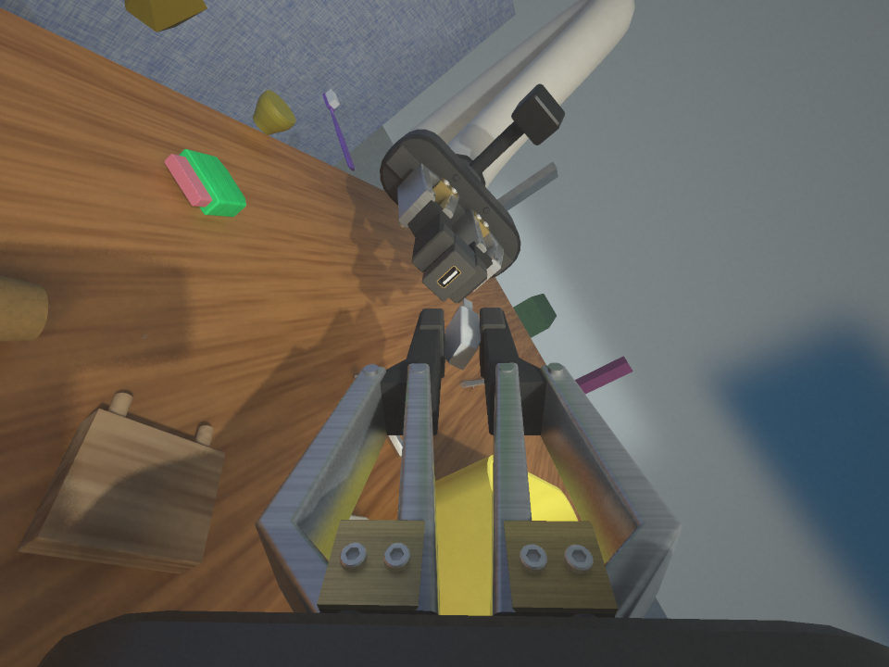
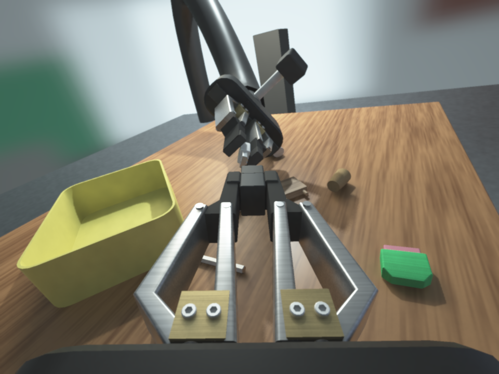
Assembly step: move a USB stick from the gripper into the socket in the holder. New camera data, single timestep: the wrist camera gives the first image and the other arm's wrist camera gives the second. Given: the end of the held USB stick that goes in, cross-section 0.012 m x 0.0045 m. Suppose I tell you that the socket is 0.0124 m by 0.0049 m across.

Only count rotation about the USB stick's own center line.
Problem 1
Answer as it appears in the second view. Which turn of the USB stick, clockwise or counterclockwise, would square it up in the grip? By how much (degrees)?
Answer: Clockwise, 30.4°

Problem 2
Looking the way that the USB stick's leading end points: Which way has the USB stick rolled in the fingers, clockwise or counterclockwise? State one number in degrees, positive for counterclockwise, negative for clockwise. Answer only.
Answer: -30.4

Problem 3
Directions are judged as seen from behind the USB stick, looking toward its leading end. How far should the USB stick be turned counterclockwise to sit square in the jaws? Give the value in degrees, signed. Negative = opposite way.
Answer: 30.4

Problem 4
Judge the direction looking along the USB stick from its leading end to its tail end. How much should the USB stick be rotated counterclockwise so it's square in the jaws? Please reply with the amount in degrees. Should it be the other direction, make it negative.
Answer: -30.4
